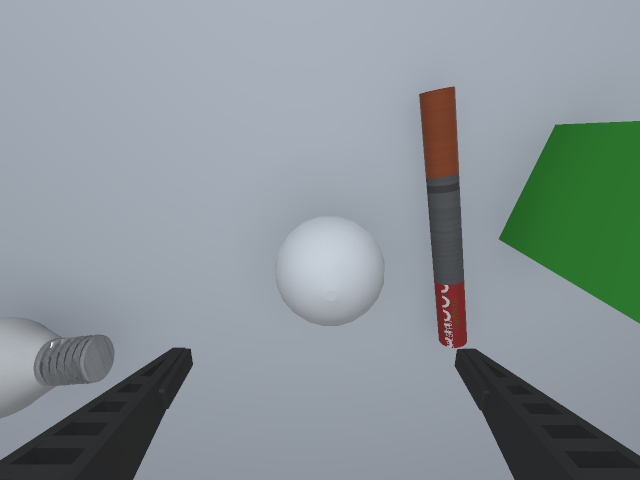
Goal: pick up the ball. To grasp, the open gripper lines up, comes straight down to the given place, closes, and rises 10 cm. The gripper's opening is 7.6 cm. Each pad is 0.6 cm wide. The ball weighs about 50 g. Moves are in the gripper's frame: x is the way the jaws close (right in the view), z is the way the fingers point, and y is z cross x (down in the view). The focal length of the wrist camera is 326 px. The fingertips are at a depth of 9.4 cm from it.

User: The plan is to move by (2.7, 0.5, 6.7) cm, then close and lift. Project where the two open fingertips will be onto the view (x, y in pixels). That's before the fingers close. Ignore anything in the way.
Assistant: (301, 276) and (457, 276)

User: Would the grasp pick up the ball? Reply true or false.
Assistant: false
